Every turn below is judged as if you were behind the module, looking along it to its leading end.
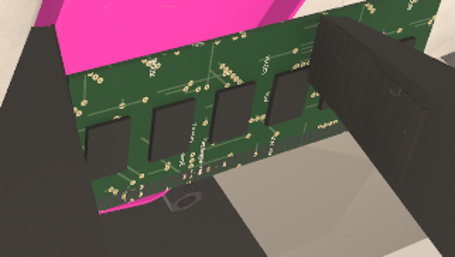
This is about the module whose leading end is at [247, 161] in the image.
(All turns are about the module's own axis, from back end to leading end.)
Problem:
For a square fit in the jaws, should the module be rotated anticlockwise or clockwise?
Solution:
Clockwise
